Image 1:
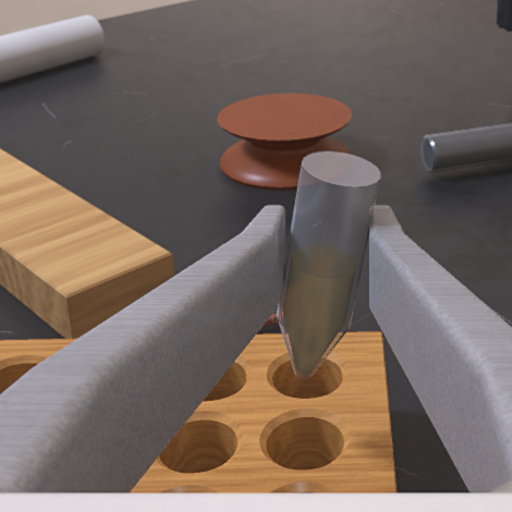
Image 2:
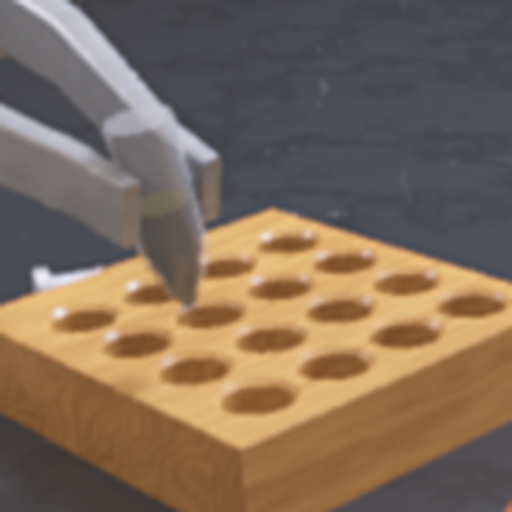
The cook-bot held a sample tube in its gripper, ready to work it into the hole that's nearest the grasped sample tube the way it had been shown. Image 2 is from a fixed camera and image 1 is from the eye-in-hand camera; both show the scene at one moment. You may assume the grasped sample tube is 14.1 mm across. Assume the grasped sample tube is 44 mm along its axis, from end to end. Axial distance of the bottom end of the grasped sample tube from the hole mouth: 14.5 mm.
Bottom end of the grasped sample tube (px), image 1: [303, 373]
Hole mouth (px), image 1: [305, 437]
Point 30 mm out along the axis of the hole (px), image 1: [300, 306]
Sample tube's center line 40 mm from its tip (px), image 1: [338, 187]
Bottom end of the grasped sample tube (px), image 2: [189, 306]
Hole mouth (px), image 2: [193, 367]
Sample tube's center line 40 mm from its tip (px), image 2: [142, 136]
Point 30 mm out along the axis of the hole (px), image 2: [180, 236]
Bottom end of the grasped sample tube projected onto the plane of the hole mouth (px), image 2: [196, 368]
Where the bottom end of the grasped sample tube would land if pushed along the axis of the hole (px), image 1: [305, 434]

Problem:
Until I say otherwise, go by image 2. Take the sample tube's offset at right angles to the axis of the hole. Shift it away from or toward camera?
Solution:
Away

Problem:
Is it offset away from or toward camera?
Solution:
Toward

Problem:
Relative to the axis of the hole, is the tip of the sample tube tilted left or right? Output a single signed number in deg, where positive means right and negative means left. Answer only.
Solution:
+9

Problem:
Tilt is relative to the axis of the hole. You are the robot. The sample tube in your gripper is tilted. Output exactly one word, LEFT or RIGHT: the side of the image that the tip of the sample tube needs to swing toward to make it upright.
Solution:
LEFT

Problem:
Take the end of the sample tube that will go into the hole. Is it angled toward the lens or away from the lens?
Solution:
Away from the lens

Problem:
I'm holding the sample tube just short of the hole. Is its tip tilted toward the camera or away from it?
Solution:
Away from the camera.
